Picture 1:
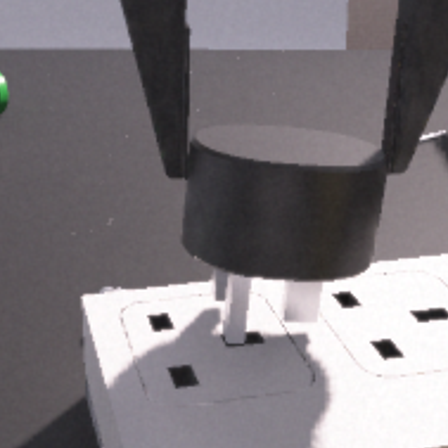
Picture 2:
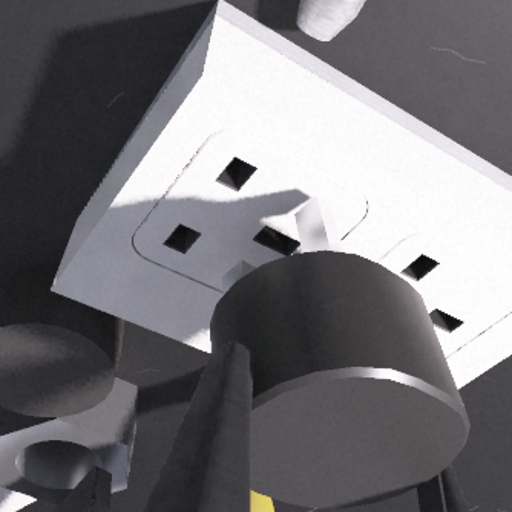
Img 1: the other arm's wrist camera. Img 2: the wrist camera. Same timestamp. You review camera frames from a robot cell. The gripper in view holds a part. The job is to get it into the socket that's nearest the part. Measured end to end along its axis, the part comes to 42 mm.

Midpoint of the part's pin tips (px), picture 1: (266, 318)
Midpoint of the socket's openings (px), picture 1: (211, 342)
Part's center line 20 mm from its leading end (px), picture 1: (276, 238)
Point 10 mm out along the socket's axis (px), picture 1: (212, 305)
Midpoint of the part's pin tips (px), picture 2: (306, 259)
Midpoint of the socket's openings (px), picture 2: (247, 227)
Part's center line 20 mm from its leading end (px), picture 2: (323, 336)
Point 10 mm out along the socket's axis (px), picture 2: (244, 263)
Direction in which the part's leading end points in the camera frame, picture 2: [-0.14, -0.59, 0.80]
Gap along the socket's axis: 3.3 mm
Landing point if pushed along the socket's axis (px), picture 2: (306, 247)
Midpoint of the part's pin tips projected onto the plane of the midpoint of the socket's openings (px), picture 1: (265, 330)

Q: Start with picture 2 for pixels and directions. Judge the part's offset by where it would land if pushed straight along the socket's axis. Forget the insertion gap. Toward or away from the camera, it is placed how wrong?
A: Too far away from the camera

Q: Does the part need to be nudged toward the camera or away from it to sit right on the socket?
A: Toward it

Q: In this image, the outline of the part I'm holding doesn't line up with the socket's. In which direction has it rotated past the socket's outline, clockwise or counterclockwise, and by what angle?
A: Clockwise, 10°.

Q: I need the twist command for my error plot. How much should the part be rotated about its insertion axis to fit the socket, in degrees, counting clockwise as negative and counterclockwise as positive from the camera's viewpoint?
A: 10°

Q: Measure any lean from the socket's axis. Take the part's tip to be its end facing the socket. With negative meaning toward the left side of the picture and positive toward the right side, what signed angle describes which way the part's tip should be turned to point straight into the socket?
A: +8°

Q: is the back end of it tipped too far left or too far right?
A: right

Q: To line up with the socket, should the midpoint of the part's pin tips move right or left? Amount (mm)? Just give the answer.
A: 12.8 mm left

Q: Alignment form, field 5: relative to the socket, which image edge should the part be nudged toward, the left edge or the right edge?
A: Left edge

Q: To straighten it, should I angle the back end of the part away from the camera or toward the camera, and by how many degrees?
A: Away from the camera, 2 degrees

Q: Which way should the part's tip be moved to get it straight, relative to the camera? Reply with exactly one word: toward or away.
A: toward
